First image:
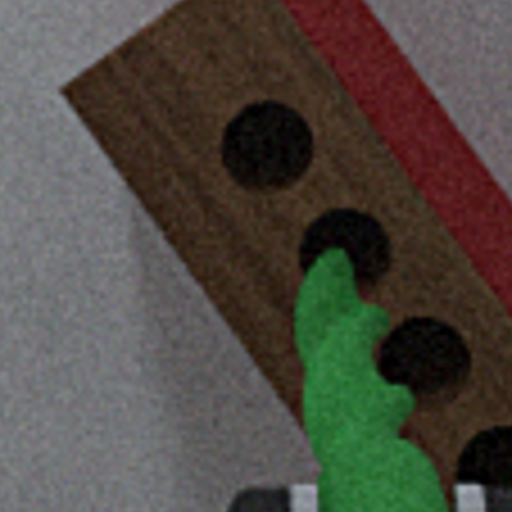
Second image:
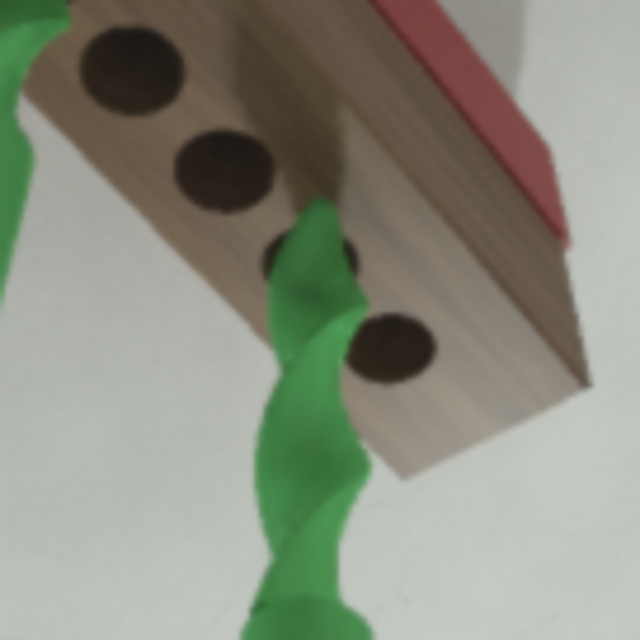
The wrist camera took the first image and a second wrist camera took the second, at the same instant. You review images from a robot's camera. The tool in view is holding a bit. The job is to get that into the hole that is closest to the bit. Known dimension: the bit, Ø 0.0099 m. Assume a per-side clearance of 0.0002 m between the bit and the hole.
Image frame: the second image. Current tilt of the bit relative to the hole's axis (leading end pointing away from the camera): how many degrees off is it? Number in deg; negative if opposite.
6
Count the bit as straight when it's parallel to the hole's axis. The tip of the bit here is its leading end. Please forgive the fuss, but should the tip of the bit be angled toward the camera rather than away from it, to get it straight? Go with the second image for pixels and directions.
Yes
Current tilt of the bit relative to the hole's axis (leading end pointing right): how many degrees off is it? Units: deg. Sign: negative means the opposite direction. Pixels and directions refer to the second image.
1
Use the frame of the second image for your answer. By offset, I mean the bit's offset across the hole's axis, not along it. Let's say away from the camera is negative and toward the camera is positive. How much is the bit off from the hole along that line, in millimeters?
+3.9 mm
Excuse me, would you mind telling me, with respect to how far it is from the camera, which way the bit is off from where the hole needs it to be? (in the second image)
Too near the camera
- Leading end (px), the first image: [335, 292]
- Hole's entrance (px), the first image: [345, 255]
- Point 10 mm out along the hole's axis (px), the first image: [349, 269]
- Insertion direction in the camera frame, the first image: [0.00, 0.08, 1.00]
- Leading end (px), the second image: [321, 238]
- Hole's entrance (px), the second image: [310, 264]
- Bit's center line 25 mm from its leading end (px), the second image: [316, 381]
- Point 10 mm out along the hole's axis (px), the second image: [310, 326]
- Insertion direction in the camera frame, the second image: [0.00, -0.59, 0.81]
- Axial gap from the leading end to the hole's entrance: 0.7 mm
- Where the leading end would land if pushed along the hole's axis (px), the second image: [321, 234]
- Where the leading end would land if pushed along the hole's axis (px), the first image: [335, 291]
